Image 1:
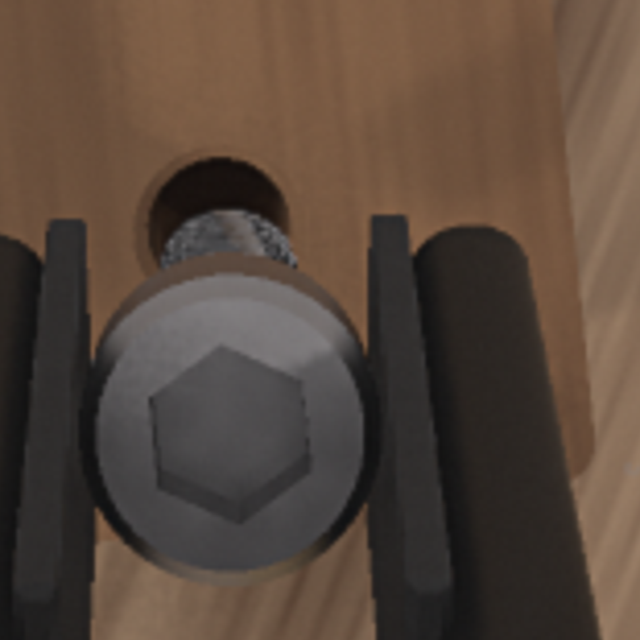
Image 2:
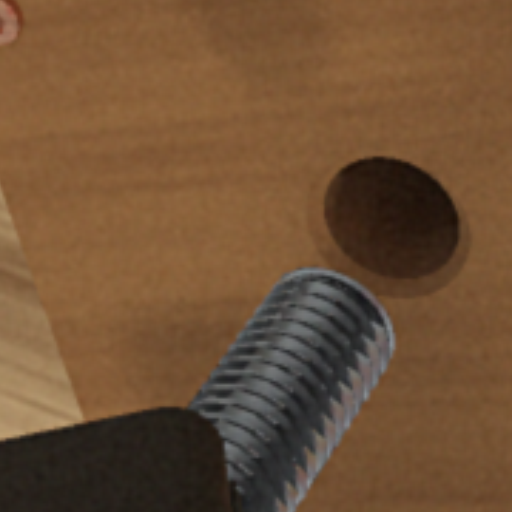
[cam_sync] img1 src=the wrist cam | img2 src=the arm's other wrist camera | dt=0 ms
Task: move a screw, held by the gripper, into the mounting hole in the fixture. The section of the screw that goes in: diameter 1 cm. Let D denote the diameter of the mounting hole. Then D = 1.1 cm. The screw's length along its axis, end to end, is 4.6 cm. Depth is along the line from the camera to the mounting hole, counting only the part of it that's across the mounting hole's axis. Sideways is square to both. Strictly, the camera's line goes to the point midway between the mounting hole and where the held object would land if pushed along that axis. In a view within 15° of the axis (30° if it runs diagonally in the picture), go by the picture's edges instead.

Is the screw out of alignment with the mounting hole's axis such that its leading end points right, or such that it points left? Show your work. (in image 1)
Leading end at (228, 279)
30 mm back along its center line: (229, 367)
If it were straight, that would be at (253, 418)
The difference has a component of 23.4 px left
At about 17.44 px/mm, that's 23.4 / 17.44 = 1.3 mm
Its rear end leans asin(1.3 / 30) = 2° that way, so its leading end points right
So: right
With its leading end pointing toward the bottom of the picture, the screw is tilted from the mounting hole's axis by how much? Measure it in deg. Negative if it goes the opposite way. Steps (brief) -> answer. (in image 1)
Leading end at (228, 279)
30 mm back along its center line: (229, 367)
If it were straight, that would be at (253, 418)
The difference has a component of 50.8 px toward the top of the picture
At about 17.35 px/mm, that's 50.8 / 17.35 = 2.9 mm
Its rear end leans asin(2.9 / 30) = 6° that way, so its leading end points toward the bottom of the picture
So: +6
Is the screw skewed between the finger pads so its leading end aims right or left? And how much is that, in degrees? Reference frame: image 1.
0°
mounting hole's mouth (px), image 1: (219, 231)
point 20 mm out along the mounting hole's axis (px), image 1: (232, 305)
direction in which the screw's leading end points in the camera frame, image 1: [-0.01, 0.08, 1.00]
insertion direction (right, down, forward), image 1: [-0.06, -0.02, 1.00]
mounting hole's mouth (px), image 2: (386, 226)
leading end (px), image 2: (334, 320)
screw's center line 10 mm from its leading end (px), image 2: (277, 404)
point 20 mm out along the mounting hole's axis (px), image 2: (303, 373)
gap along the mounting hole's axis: 13.2 mm
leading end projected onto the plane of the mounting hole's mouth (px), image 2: (387, 226)
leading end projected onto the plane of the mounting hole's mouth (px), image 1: (220, 232)
